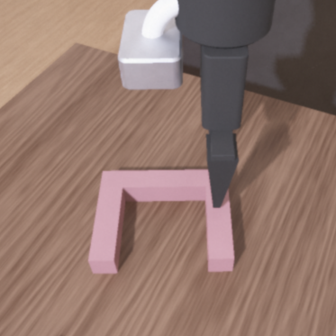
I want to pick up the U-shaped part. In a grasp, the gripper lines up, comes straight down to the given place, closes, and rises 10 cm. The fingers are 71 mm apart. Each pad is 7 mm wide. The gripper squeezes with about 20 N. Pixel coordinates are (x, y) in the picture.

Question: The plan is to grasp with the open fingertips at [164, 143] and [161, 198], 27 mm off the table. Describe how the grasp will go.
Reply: The fingers miss it, and close on air.
